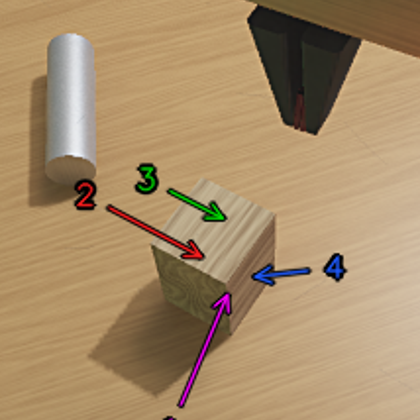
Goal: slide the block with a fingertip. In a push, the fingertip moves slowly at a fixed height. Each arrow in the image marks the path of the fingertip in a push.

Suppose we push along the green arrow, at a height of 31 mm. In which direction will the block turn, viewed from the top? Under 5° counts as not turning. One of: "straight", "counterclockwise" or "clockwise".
clockwise
